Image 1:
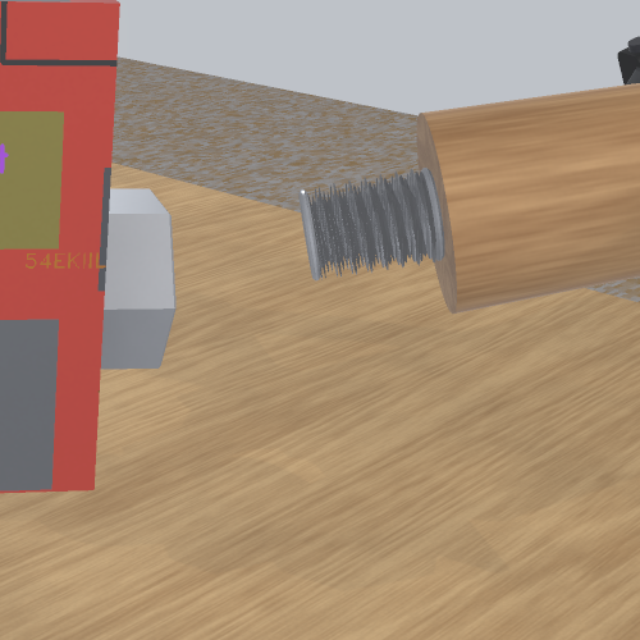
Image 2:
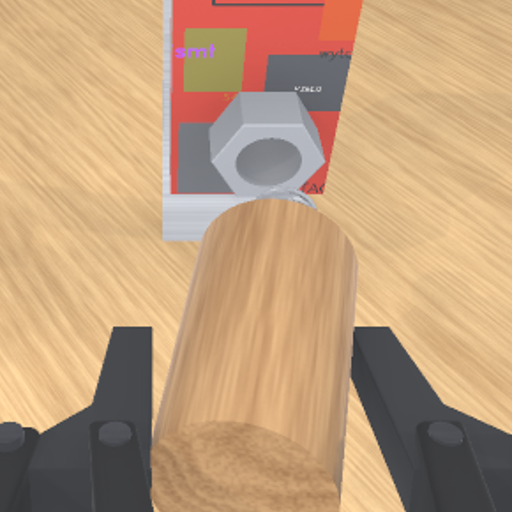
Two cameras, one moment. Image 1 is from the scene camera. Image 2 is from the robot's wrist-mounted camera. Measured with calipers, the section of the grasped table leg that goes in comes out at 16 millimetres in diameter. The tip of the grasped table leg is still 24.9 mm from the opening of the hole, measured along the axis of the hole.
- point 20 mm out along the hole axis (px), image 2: (277, 218)
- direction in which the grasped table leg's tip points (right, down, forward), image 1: [-0.97, 0.16, 0.18]
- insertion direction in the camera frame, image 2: [0.00, -0.66, 0.75]
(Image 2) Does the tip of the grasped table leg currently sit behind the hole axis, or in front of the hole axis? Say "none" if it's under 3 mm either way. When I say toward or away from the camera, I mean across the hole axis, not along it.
in front
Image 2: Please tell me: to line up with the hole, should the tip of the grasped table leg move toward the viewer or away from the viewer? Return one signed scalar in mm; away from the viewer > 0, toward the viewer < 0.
+6.7
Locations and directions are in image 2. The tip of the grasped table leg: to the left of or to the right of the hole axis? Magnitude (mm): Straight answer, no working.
right, 1.9 mm
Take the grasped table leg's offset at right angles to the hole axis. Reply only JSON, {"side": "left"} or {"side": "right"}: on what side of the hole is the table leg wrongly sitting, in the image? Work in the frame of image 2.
{"side": "right"}
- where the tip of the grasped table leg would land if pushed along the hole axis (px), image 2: (272, 143)
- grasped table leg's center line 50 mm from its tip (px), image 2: (260, 364)
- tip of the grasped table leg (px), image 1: (305, 235)
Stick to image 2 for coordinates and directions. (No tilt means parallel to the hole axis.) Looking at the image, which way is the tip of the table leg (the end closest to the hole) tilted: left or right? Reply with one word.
right
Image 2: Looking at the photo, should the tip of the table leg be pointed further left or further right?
It should be pointed further left.
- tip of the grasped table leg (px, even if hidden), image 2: (284, 214)
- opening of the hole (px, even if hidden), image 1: (156, 277)
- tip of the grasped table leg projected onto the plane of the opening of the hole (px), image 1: (158, 236)
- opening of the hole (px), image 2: (268, 162)
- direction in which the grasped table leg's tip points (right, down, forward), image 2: [0.23, -0.44, 0.87]
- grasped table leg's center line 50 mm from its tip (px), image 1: (620, 182)
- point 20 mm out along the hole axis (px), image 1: (273, 276)
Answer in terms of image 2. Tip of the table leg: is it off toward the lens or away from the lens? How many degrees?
Away from the lens, 17°
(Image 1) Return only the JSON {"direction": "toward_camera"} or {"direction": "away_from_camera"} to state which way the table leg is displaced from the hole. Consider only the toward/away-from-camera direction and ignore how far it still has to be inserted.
{"direction": "toward_camera"}
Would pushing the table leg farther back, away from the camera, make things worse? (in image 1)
No
